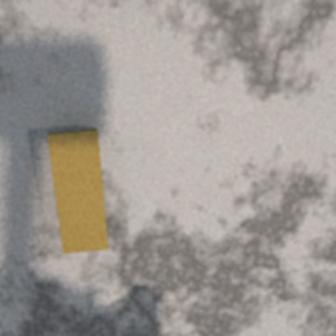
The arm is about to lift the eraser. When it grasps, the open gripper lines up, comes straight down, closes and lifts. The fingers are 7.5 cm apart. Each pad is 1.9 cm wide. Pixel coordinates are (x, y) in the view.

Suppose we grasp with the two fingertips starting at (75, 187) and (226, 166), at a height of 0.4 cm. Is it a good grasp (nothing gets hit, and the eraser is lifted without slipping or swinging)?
No
